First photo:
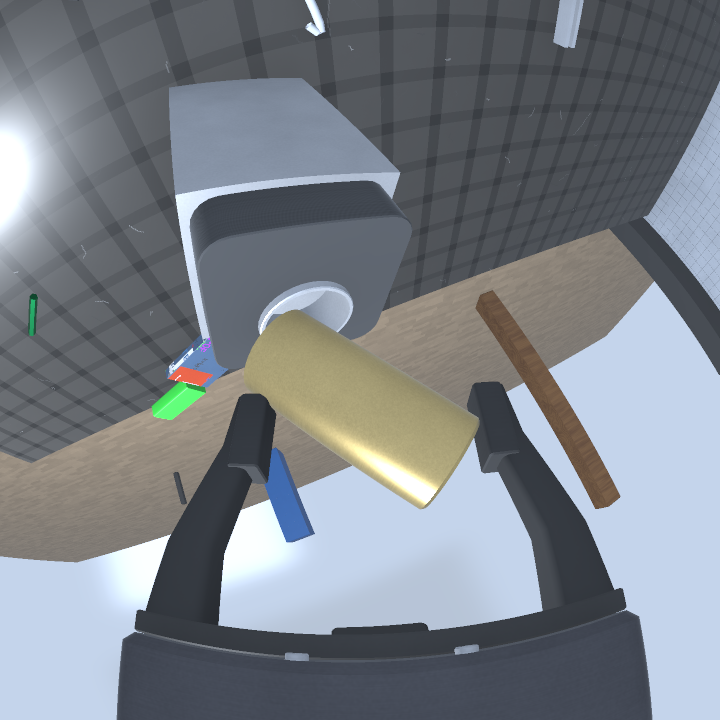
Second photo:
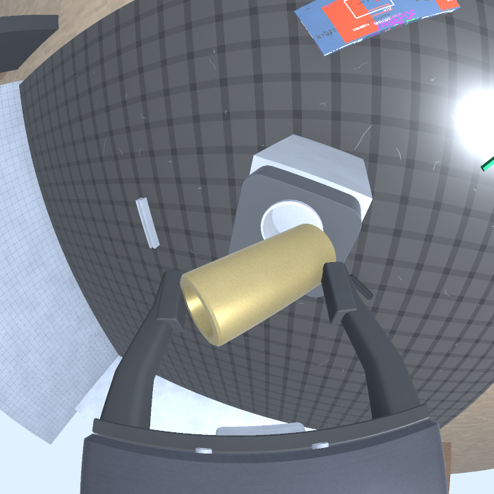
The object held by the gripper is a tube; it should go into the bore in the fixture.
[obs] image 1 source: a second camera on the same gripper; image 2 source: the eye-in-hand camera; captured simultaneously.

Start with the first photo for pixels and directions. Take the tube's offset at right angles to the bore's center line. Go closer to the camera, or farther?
Farther.

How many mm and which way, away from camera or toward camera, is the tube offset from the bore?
6 mm toward the camera.

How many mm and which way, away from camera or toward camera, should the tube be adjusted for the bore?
6 mm away from the camera.

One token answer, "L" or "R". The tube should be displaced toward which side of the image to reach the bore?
R

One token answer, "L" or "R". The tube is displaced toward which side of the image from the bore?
L

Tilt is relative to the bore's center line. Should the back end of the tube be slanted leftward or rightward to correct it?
It should be slanted leftward.

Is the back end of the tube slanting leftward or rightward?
It slants rightward.

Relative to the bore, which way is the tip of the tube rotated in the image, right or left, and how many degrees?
Left, 31 degrees
